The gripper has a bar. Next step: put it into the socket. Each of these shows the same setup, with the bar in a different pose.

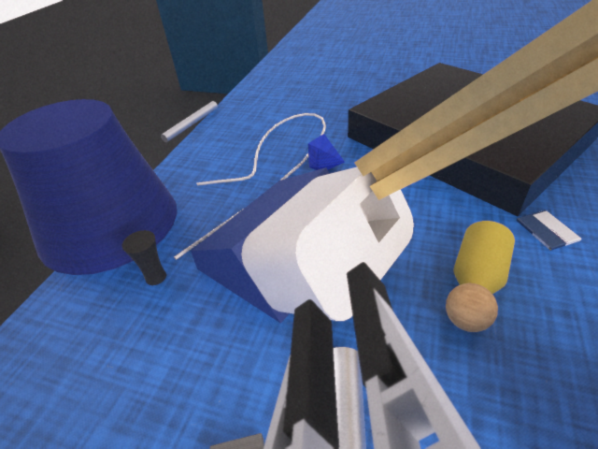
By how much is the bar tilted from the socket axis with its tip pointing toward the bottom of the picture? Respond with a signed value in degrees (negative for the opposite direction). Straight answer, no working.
+13

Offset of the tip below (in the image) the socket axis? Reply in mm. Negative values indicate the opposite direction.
-18.1

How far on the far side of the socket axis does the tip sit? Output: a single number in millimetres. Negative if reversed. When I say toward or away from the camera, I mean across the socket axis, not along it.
-0.2

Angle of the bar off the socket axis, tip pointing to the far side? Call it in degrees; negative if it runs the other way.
+9

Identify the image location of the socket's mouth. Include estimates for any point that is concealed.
(380, 211)

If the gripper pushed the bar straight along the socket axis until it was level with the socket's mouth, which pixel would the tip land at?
(373, 173)

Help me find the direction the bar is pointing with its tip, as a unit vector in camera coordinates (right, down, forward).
[-0.46, 0.26, 0.85]

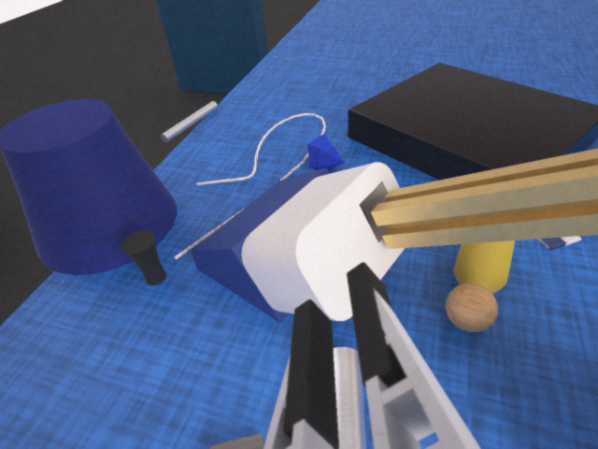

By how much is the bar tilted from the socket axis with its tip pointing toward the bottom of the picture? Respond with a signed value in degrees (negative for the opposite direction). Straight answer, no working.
+1

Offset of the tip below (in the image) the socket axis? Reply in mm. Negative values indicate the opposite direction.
+4.0

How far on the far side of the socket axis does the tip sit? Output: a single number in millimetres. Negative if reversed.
+2.6

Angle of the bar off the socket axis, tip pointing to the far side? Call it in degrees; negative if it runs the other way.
-2

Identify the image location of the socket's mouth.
(380, 211)

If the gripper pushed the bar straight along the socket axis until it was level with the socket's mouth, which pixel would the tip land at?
(385, 219)

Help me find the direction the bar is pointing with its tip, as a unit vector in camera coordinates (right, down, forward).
[-0.66, 0.10, 0.74]

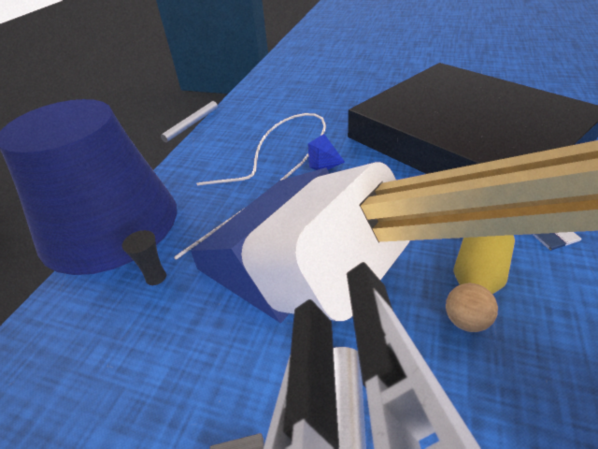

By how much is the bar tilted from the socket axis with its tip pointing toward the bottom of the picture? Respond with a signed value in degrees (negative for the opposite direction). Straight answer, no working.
0

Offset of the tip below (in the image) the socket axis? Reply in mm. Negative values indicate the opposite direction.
+0.2

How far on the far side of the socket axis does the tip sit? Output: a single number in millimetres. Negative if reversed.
0.0

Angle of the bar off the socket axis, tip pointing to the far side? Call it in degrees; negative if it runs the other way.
0

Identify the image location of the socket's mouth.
(380, 211)

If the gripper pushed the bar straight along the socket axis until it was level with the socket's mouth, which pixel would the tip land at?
(380, 212)

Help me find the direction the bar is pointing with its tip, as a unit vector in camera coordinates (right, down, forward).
[-0.63, 0.08, 0.77]

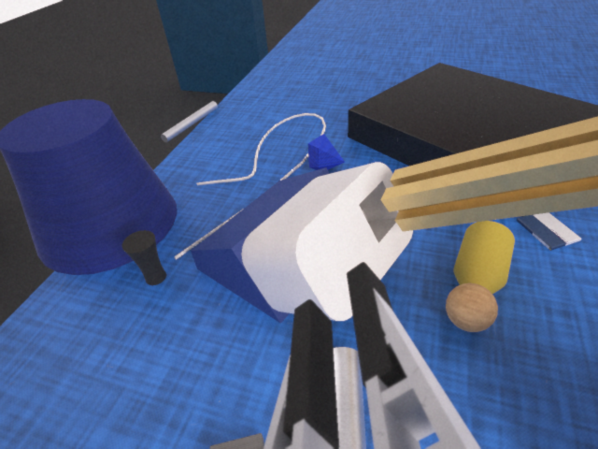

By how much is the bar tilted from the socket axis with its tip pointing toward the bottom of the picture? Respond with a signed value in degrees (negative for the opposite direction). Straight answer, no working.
+3

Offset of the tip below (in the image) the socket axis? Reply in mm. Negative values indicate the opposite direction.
-3.8

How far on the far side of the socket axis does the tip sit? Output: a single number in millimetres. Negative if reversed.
+2.5

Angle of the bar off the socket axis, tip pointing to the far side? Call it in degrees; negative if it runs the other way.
-4

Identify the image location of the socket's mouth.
(380, 211)

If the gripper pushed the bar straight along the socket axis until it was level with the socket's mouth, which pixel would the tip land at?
(382, 203)

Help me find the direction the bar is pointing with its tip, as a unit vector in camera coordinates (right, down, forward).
[-0.68, 0.13, 0.72]

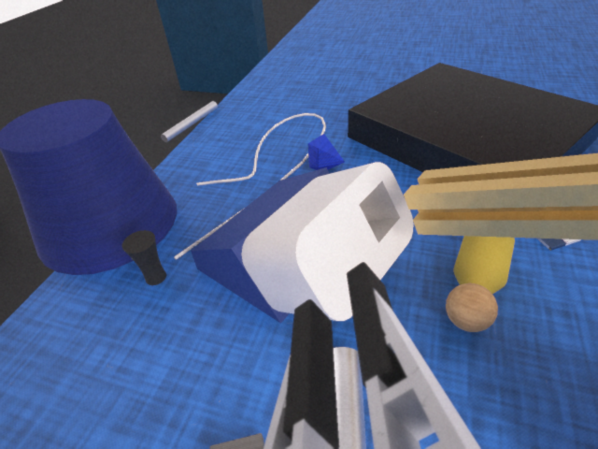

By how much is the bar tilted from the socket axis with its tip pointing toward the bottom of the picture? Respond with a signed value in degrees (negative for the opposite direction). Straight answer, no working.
-5

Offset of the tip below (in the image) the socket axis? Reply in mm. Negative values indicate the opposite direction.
-1.8

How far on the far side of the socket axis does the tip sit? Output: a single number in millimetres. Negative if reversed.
+3.5

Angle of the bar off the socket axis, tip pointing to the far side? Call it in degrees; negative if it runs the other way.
-2

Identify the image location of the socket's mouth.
(380, 211)

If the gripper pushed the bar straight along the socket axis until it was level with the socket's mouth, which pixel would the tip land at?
(384, 207)

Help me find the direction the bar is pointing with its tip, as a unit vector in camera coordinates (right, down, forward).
[-0.67, -0.01, 0.74]

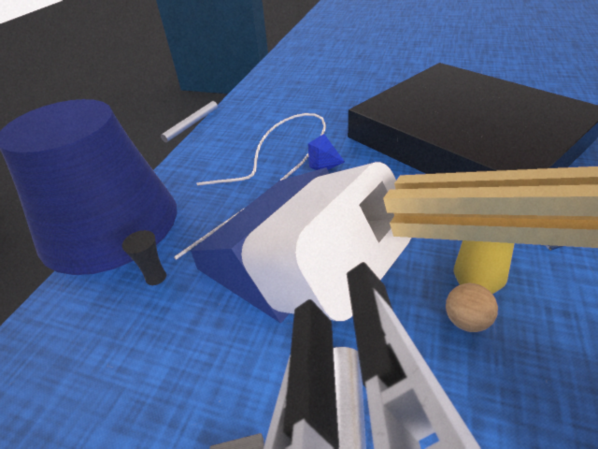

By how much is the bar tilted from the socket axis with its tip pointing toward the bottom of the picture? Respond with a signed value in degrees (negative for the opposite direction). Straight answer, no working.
-7

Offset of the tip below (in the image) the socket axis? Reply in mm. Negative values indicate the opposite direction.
-1.7

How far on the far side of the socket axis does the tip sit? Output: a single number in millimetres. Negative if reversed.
+1.2

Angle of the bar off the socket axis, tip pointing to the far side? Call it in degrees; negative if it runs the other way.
-12

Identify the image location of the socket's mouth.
(380, 211)

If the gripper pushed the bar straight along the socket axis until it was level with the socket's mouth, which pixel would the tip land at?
(381, 207)

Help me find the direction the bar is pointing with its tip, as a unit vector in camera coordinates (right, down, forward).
[-0.79, -0.03, 0.62]

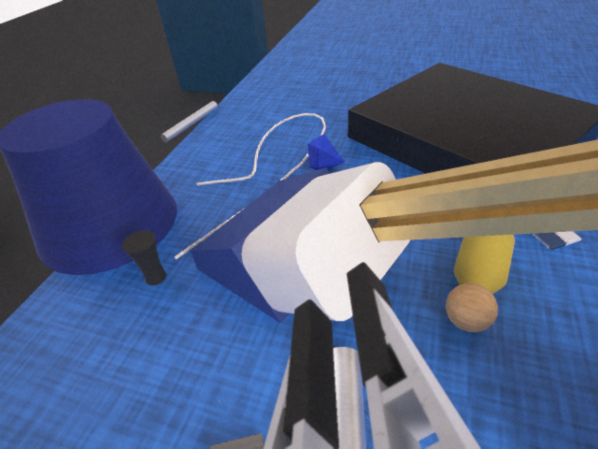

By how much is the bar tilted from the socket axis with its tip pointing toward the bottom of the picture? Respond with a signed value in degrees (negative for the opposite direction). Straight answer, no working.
0

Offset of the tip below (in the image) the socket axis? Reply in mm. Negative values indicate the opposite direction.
0.0

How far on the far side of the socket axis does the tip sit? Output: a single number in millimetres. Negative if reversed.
0.0

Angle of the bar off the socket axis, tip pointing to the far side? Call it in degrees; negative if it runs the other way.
0

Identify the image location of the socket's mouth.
(380, 211)

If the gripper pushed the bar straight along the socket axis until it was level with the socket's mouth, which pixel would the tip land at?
(380, 211)

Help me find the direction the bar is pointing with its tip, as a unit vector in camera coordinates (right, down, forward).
[-0.63, 0.07, 0.77]
